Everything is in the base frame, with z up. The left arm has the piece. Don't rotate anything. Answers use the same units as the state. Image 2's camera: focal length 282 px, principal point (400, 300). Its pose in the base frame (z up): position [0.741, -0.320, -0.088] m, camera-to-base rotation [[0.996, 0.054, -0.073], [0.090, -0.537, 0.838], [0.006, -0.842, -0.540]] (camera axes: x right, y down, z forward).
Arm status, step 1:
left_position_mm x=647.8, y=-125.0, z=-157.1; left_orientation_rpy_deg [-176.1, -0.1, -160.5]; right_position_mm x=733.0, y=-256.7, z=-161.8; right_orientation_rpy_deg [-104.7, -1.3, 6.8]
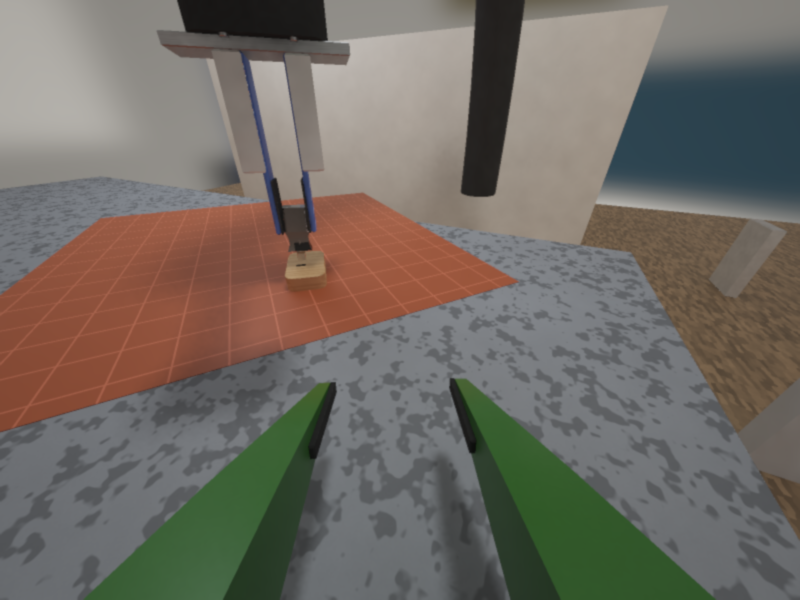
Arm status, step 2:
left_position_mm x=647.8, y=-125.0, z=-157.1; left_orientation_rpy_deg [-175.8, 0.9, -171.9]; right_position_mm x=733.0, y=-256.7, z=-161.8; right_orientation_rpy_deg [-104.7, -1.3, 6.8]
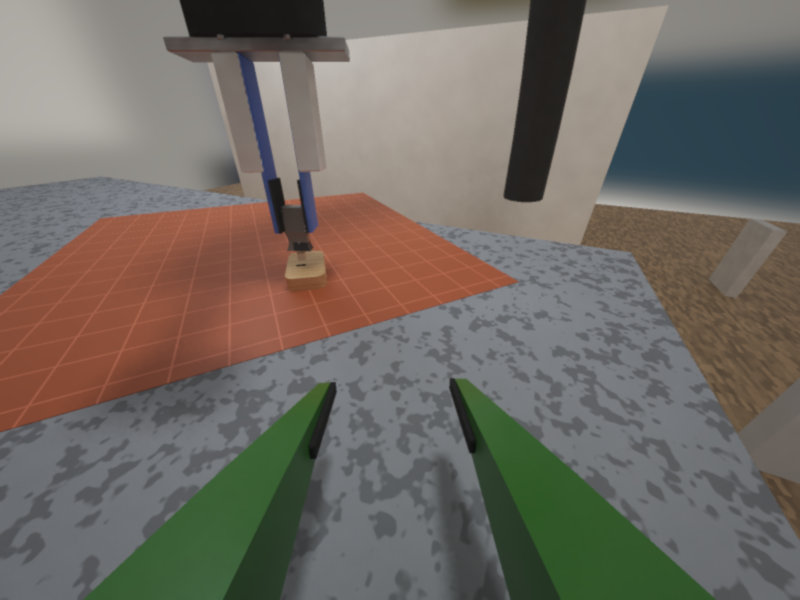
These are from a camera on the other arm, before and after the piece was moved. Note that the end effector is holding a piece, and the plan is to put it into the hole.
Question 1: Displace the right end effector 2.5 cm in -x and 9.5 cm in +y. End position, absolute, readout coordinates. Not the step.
x=708.0, y=-161.7, z=-161.8
